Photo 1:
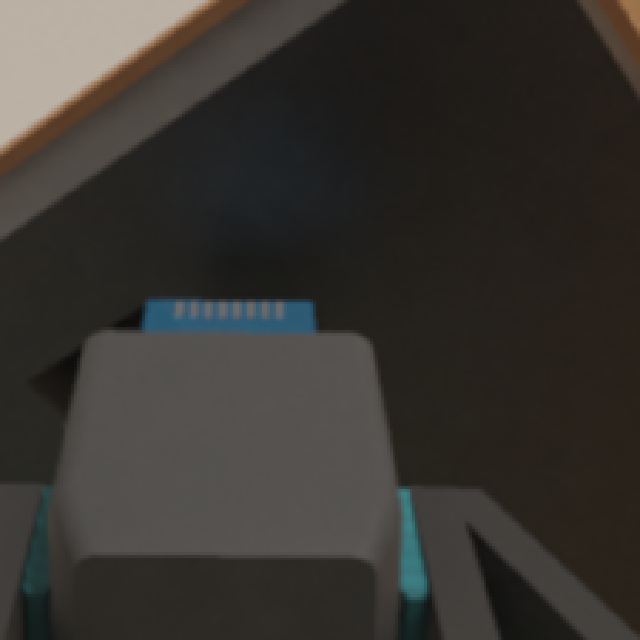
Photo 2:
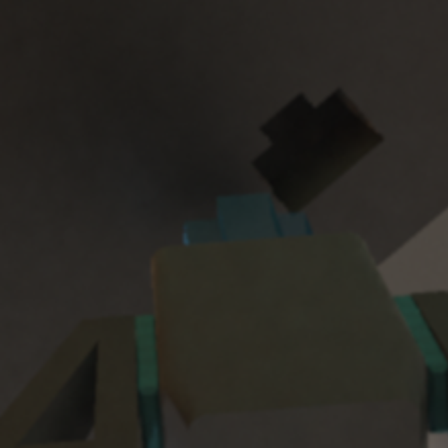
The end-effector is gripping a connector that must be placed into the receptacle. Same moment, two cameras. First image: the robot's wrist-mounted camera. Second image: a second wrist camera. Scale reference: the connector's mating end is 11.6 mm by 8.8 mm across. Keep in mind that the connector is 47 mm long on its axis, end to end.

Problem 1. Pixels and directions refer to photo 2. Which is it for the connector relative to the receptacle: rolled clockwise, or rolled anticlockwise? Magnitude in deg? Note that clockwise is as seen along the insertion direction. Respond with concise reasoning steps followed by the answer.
Across its tip, its midline runs from [186, 253] to [306, 243]
Matched to the receptacle, that would run from [200, 285] to [292, 210]
So it's rolled about 36° clockwise
Answer: Clockwise, 36 degrees
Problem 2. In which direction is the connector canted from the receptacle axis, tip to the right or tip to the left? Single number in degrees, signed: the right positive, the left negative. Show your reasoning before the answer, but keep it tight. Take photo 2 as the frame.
Tip at [246, 248]
30 mm back along its center line: [279, 372]
If it were straight, that would be at [306, 356]
The difference has a component of 27.1 px to the left
At about 12.88 px/mm, that's 27.1 / 12.88 = 2.1 mm
Its tail end leans asin(2.1 / 30) = 4° that way, so its tip points to the right
Answer: 4
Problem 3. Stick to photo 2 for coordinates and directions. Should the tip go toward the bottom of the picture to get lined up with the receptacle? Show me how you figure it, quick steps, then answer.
Tip at [246, 248], receptacle at [316, 152]
Gap along the axis ≈ 9.5 mm
Pushed straight in, it lands at [231, 222]
Its miss has a component of 69.3 px toward the bottom of the picture
Scale that way ≈ 9.46 px/mm
Offset = 69.3 / 9.46 = 7.3 mm
Answer: No
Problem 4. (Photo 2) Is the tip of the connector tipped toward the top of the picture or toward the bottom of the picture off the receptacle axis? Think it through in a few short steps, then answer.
Tip at [246, 248]
30 mm back along its center line: [279, 372]
If it were straight, that would be at [306, 356]
The difference has a component of 15.2 px toward the bottom of the picture
At about 12.31 px/mm, that's 15.2 / 12.31 = 1.2 mm
Its tail end leans asin(1.2 / 30) = 2° that way, so its tip points toward the top of the picture
Answer: Up
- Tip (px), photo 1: [229, 344]
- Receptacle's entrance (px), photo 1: [119, 377]
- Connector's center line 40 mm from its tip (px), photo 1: [225, 584]
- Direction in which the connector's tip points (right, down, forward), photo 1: [-0.01, -0.40, 0.92]
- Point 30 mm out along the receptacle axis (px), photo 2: [390, 229]
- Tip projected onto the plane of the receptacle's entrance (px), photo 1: [239, 300]
